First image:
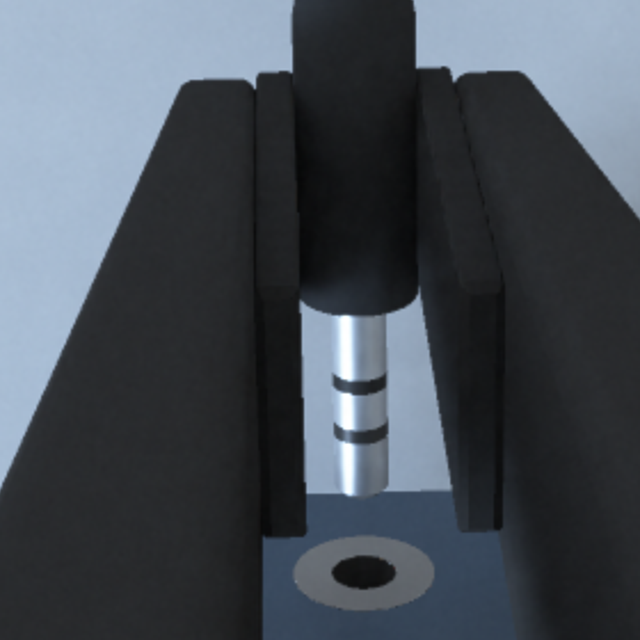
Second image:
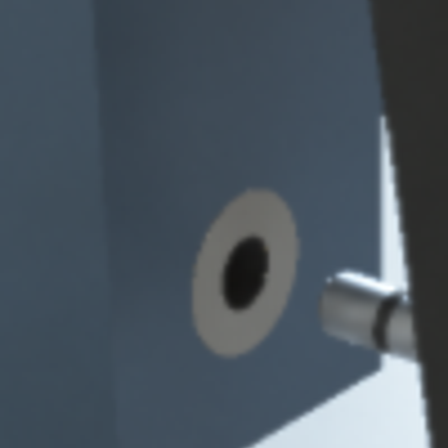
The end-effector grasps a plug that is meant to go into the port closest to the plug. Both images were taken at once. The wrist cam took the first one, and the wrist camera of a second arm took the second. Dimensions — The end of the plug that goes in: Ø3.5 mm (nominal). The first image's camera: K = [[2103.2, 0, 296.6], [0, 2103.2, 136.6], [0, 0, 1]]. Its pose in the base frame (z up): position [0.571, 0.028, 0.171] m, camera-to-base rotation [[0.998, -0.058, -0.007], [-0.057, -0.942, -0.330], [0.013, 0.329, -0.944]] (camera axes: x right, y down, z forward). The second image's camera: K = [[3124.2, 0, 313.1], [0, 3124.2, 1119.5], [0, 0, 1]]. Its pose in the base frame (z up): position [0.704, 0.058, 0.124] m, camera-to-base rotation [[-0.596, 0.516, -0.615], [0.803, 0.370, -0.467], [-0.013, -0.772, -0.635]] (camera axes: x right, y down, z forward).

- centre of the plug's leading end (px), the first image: (361, 489)
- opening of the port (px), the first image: (364, 572)
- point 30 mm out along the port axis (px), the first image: (356, 146)
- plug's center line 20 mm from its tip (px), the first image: (356, 203)
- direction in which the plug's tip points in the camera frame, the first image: [0.03, 0.94, 0.33]
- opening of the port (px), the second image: (244, 273)
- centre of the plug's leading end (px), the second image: (331, 301)
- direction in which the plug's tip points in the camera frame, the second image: [-0.78, -0.39, 0.49]
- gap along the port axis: 6.2 mm
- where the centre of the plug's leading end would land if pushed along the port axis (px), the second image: (245, 272)
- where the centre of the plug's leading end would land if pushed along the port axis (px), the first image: (363, 573)
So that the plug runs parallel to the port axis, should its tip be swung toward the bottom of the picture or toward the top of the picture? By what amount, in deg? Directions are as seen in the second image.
0°
